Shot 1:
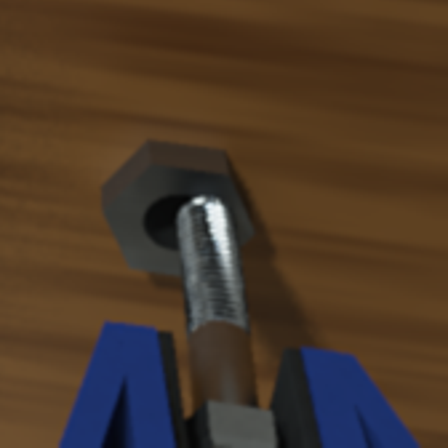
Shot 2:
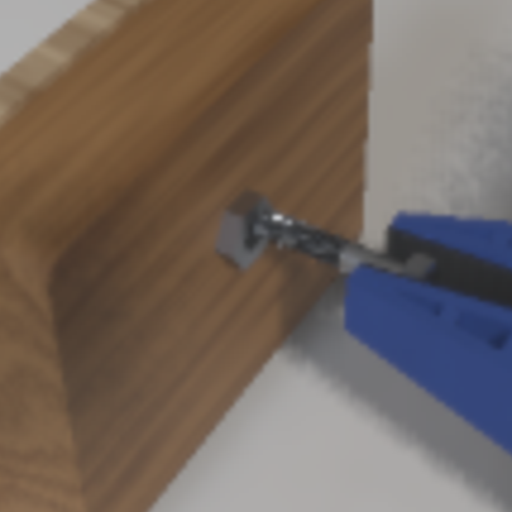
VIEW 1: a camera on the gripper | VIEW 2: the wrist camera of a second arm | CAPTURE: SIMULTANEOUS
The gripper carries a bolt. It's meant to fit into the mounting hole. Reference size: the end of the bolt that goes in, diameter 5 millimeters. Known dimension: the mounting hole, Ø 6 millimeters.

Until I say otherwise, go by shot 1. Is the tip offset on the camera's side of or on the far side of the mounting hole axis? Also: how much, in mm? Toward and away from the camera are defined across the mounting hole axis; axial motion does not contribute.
0.2 mm to the camera's side
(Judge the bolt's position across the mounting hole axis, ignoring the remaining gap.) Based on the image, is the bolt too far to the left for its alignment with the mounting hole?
No
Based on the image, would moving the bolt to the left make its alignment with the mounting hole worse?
No
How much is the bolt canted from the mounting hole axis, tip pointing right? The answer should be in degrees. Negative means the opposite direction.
2
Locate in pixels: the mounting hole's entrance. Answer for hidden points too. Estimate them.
x=178, y=222
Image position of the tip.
x=206, y=219
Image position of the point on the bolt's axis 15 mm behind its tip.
x=219, y=340
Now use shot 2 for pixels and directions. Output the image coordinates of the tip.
x=262, y=222
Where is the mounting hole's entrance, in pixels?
x=254, y=233
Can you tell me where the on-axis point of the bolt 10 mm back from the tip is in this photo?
x=317, y=243
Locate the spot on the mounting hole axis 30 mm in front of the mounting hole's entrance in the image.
x=424, y=297
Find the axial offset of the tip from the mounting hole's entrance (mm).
0.2
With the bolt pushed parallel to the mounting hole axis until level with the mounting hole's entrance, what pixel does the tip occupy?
x=261, y=221
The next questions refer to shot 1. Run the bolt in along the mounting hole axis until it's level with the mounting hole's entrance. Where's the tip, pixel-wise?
x=206, y=218
